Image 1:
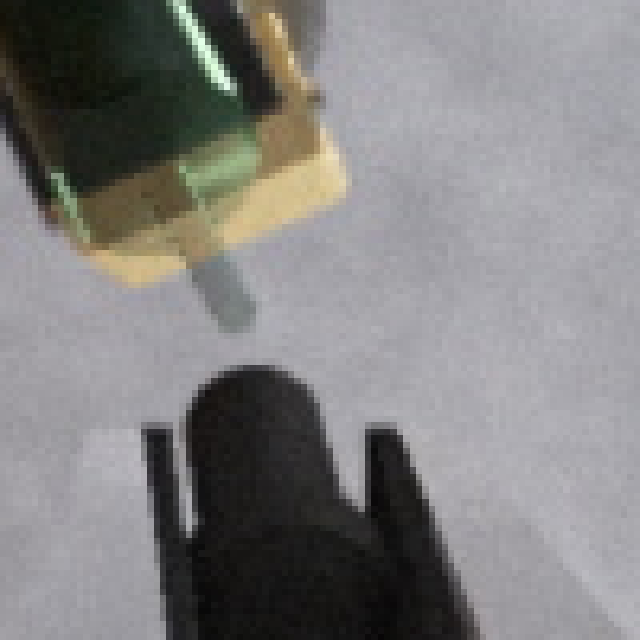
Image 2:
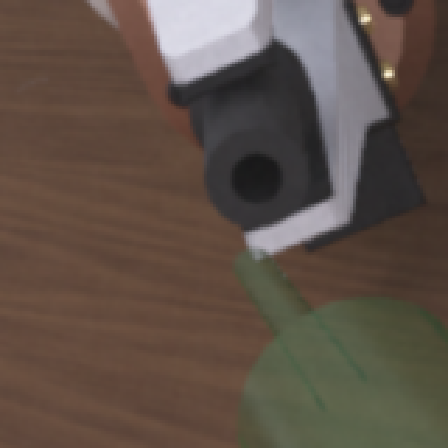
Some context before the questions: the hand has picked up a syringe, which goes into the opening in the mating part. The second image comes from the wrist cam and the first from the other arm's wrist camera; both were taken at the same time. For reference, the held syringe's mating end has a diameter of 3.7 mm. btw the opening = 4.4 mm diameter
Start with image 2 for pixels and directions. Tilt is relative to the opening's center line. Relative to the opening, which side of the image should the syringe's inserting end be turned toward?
Right
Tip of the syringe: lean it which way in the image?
Right
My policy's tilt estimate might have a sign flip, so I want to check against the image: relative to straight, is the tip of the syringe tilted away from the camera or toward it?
The tip is tilted toward the camera.
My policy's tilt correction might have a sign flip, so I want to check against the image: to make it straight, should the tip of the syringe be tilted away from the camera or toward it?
The tip should be tilted away from the camera.
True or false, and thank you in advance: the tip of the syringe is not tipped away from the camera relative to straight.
True
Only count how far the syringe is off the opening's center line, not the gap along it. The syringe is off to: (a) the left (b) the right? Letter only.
a
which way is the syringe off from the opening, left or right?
left
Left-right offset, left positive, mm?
0.8 mm
